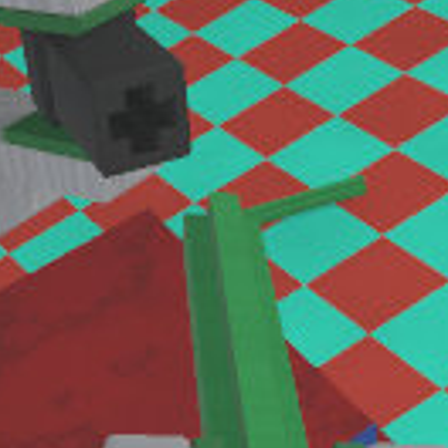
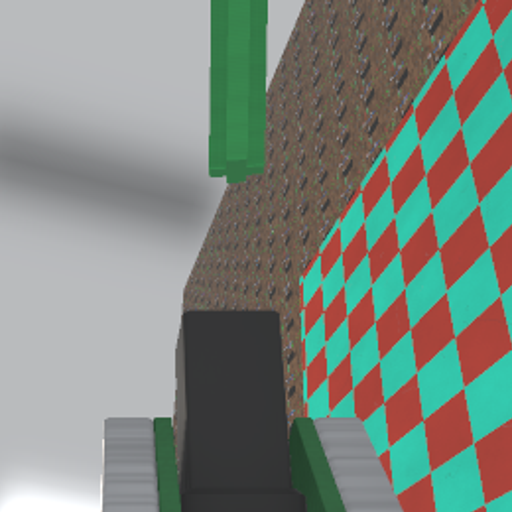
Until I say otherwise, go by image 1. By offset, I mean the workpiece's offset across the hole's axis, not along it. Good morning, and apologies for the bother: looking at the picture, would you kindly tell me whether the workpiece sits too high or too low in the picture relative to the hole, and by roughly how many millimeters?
Too low, by 3 mm
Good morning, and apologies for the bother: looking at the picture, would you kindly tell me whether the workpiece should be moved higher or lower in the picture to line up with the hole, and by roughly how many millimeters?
Higher, by 3 mm
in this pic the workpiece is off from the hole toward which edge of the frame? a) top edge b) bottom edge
b
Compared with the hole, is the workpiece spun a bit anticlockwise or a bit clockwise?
clockwise
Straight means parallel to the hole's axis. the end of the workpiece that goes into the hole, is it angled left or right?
right
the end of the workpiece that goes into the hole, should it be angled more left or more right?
left
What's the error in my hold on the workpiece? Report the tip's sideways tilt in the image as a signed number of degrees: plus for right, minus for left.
17°
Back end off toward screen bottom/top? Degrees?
Toward screen bottom, 3°
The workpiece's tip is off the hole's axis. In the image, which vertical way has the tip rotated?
Up
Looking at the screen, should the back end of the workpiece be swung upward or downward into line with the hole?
upward
